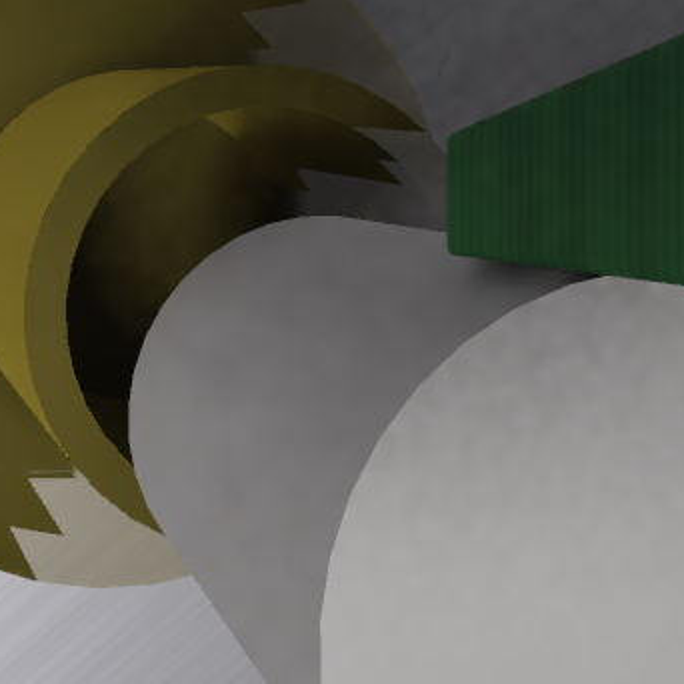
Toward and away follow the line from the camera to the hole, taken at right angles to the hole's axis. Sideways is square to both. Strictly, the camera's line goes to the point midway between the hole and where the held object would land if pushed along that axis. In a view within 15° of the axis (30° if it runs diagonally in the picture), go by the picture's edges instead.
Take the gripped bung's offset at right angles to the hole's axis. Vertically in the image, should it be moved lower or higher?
Higher
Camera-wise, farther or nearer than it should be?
Farther
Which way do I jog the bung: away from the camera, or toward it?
toward
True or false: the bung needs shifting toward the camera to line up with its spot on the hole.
True
